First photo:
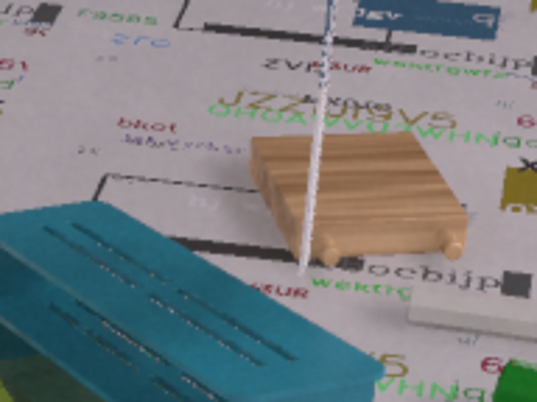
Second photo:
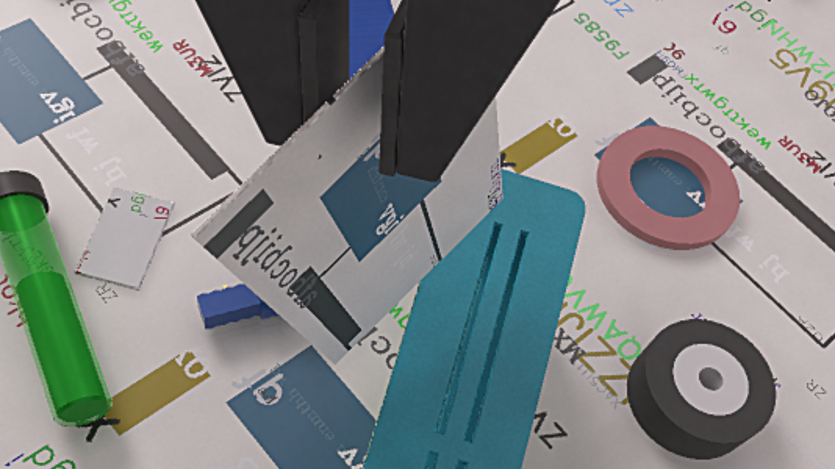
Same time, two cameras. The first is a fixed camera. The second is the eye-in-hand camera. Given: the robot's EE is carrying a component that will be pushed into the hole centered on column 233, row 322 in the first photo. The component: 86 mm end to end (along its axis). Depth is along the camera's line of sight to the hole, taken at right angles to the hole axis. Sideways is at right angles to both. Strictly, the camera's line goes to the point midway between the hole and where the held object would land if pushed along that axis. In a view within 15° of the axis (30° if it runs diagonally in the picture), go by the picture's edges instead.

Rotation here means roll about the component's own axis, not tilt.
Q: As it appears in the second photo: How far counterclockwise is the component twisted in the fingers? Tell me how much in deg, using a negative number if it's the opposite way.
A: -30
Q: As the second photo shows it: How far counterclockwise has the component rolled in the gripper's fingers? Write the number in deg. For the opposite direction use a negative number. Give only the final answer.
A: -30
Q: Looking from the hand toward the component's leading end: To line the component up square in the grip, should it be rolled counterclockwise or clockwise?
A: Counterclockwise
